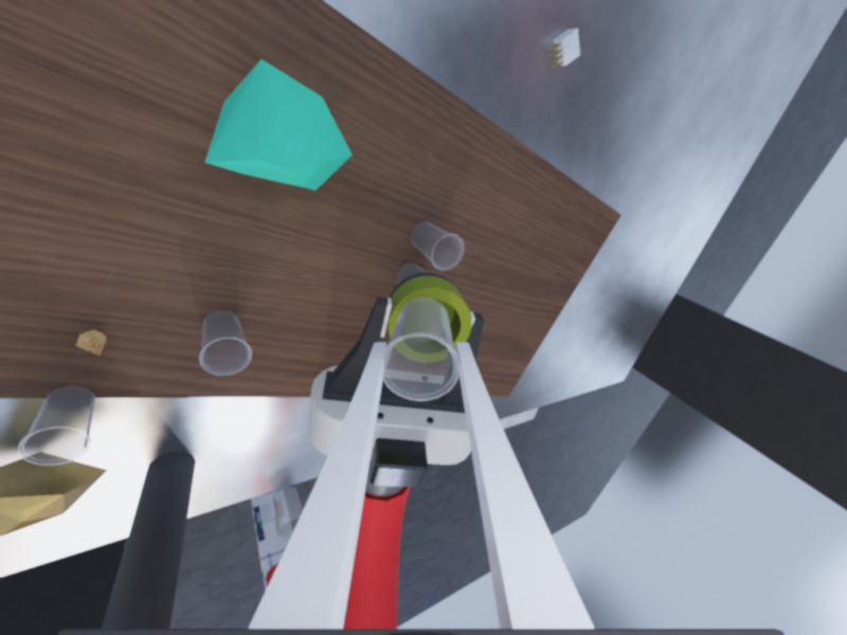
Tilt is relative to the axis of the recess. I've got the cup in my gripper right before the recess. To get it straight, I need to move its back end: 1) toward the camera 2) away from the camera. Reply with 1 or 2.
2
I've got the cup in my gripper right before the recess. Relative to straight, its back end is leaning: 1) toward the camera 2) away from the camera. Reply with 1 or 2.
1
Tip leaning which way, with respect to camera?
Away from the camera.
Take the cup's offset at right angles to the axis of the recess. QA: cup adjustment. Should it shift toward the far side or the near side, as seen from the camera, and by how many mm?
Far side, 7.7 mm
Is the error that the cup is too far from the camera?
No
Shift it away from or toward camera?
Away
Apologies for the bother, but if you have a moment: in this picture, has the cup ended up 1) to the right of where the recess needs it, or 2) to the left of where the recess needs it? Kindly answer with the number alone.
2
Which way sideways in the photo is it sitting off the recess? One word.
left
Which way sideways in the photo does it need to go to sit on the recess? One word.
right
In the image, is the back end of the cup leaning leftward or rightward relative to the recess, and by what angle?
Leftward, 9.1°
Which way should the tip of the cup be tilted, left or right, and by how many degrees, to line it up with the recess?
Left, 9.1 degrees
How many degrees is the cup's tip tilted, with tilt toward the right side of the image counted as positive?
9.1°
